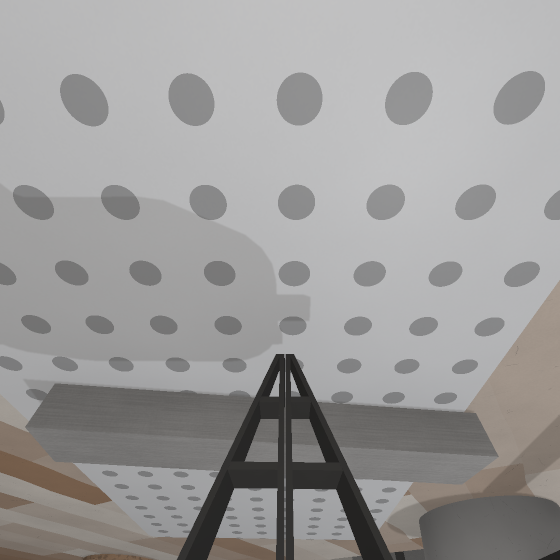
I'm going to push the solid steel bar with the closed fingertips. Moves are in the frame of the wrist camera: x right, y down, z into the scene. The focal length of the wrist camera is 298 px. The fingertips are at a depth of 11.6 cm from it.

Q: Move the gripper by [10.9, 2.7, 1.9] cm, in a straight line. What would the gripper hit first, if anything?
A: Nothing

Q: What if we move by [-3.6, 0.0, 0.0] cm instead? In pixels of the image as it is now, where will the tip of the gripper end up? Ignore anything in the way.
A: [193, 360]

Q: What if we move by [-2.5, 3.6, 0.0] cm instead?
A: [221, 451]
